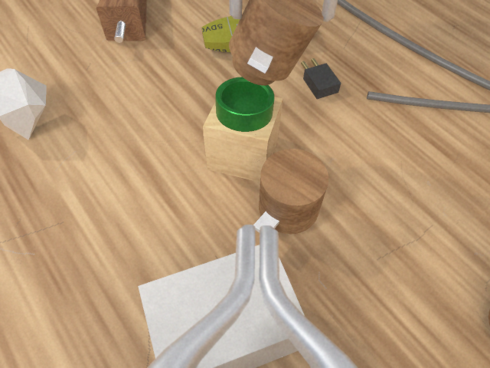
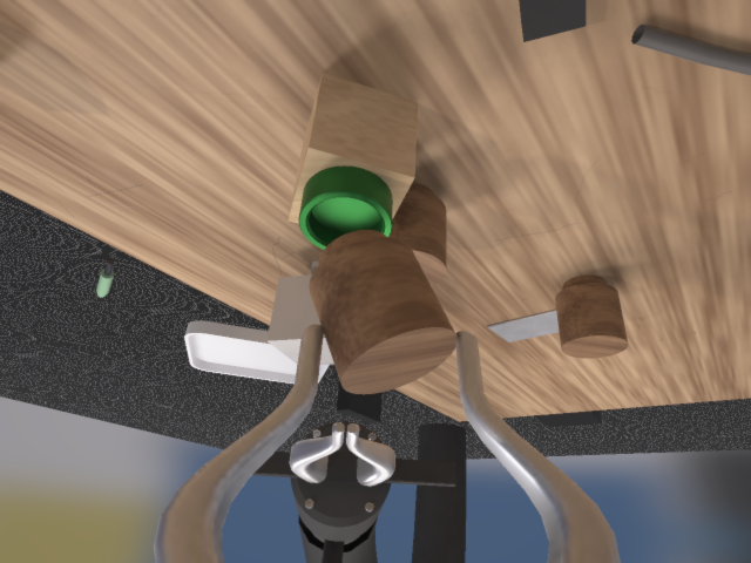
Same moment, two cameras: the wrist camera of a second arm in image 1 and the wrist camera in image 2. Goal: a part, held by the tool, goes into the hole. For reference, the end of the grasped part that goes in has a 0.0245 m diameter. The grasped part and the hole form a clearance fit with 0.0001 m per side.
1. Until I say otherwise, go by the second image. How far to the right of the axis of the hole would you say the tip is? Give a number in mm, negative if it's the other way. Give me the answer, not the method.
+4
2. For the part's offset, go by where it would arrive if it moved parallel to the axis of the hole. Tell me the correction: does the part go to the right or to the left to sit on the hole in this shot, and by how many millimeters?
To the left, 4 millimeters
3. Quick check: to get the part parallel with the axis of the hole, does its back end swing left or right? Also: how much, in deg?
left, 21.9°
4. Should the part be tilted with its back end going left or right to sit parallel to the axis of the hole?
left
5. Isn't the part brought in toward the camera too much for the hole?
Yes
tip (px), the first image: (253, 69)
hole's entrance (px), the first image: (245, 94)
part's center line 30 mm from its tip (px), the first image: (281, 18)
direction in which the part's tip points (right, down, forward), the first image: [-0.41, 0.58, 0.71]
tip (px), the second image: (354, 255)
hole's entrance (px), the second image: (345, 226)
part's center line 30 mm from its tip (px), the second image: (388, 335)
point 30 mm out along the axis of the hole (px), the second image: (338, 301)
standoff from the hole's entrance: 14 mm
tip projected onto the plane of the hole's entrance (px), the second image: (356, 221)
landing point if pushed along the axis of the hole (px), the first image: (252, 91)
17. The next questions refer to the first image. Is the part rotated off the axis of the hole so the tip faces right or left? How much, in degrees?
left, 21.9°
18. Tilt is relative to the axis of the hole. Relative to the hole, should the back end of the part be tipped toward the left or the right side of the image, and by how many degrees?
Toward the left side, 21.9 degrees
